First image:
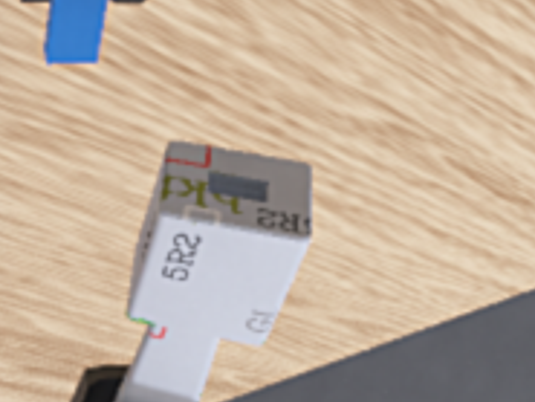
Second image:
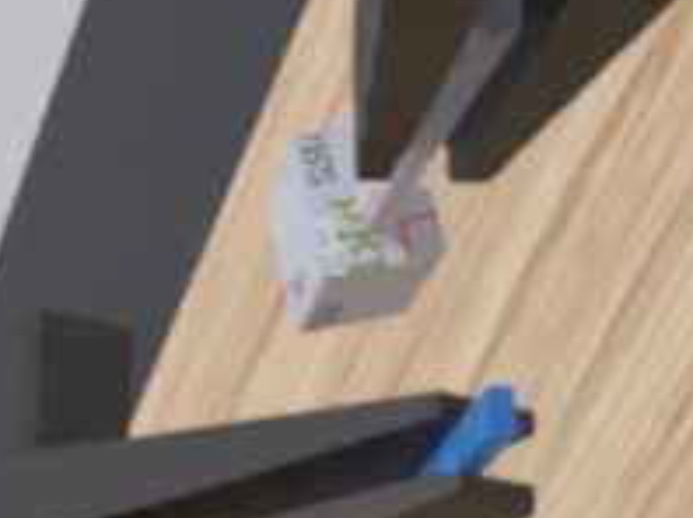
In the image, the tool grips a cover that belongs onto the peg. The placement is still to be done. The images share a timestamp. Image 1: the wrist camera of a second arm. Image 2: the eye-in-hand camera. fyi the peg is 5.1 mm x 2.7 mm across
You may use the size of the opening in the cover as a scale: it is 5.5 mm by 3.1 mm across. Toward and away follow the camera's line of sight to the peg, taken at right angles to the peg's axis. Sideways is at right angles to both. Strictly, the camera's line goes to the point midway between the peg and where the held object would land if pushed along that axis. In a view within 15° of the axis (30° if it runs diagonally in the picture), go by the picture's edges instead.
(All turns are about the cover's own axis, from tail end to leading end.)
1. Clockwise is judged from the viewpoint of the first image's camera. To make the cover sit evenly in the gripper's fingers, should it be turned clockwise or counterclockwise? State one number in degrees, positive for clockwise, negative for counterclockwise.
-14

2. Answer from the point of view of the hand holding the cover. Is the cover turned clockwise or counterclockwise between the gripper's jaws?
Counterclockwise

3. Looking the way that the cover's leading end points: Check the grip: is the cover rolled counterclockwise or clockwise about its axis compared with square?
Counterclockwise
